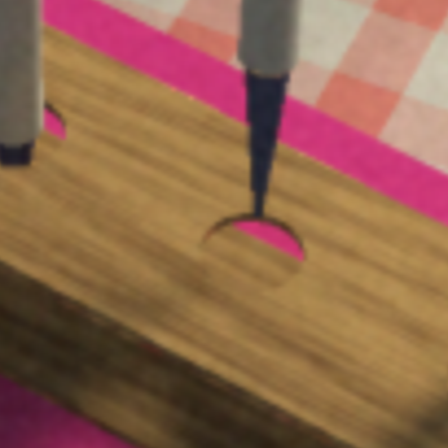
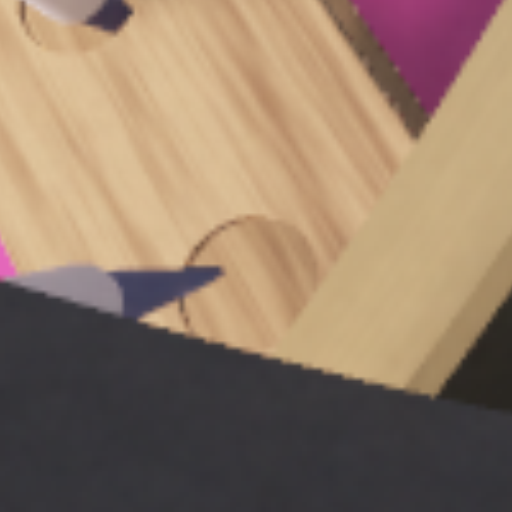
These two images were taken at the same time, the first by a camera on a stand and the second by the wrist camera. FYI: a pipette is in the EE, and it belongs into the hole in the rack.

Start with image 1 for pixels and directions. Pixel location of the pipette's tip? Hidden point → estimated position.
(257, 216)
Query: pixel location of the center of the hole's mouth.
(252, 252)
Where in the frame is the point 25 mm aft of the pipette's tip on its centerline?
(269, 40)
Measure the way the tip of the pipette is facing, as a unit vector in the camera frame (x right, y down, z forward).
[-0.09, 0.83, 0.55]
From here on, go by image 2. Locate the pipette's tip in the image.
(218, 272)
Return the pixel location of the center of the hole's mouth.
(247, 285)
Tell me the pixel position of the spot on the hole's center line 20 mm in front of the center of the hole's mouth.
(168, 251)
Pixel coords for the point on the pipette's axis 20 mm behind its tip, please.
(98, 303)
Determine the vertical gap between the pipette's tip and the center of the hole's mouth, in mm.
7.1 mm
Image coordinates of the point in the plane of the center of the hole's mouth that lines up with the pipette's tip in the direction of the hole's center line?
(244, 283)
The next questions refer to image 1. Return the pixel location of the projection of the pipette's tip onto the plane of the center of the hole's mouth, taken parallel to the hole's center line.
(254, 252)
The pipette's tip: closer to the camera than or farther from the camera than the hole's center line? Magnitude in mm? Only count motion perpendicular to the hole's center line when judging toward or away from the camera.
0.0 mm
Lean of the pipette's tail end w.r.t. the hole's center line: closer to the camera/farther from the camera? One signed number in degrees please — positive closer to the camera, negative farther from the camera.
-18
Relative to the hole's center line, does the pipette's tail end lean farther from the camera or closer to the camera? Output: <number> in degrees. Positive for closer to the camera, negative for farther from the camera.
-18
